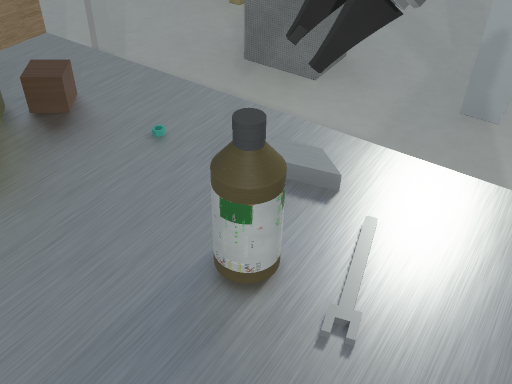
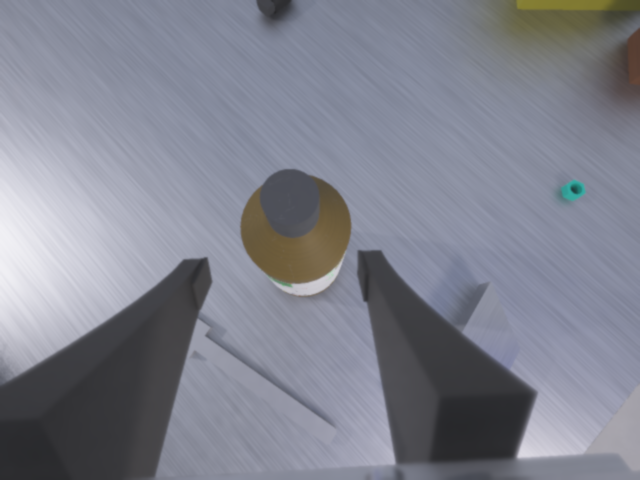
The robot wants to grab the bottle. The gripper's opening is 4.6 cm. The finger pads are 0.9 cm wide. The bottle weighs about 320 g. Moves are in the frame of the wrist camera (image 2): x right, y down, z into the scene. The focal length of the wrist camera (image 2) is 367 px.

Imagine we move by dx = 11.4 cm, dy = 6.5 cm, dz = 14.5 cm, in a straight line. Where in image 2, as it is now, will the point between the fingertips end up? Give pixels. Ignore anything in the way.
(465, 343)

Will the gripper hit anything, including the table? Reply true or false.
false

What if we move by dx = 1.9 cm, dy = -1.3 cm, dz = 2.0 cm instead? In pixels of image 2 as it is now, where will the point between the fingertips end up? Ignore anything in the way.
(340, 227)

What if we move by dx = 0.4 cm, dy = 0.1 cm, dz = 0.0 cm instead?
(295, 270)

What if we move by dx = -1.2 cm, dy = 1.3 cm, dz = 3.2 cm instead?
(261, 292)

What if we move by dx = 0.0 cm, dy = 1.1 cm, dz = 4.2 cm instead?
(293, 285)
